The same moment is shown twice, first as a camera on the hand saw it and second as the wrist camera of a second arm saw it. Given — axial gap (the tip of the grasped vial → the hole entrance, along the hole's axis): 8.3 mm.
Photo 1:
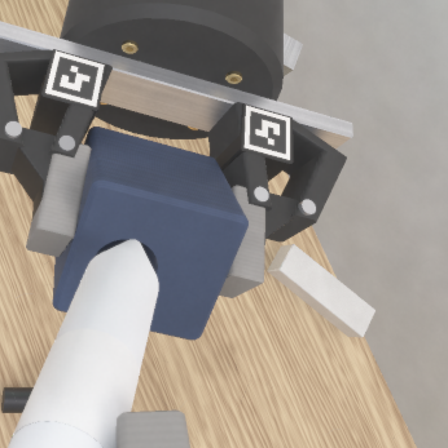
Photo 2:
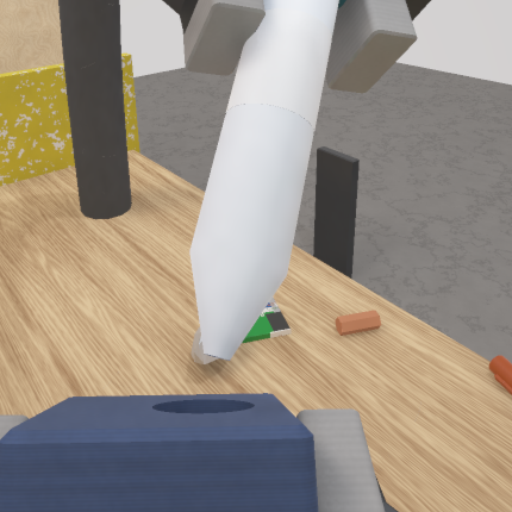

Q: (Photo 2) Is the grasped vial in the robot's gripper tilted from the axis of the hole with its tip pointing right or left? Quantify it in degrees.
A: 15° left
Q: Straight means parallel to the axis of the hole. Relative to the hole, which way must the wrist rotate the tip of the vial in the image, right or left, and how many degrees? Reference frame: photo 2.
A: Right, 15 degrees
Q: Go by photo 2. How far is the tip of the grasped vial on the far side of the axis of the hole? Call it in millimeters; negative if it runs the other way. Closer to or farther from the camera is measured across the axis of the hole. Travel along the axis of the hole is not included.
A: -12
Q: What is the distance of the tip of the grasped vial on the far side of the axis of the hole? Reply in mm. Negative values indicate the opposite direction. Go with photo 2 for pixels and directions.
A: -12
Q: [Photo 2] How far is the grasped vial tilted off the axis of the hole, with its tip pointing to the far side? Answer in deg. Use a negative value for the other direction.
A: -5
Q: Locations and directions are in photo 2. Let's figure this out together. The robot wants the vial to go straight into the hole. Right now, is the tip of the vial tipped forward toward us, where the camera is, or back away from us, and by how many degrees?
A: Forward toward us, 5 degrees.
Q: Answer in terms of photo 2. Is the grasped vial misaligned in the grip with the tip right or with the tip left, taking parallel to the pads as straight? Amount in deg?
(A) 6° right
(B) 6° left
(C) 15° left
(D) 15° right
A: C
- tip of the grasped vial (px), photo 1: (133, 246)
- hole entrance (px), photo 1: (124, 268)
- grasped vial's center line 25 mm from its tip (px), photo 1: (111, 311)
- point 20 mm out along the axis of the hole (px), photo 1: (131, 318)
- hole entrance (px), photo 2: (203, 405)
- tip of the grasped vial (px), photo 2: (216, 357)
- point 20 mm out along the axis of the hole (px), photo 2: (202, 285)
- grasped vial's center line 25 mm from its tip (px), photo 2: (250, 207)
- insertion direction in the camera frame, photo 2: [0.01, 0.95, -0.32]
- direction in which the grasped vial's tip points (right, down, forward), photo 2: [-0.24, 0.89, -0.39]
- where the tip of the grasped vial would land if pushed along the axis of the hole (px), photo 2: (217, 415)
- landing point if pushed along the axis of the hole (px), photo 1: (130, 229)
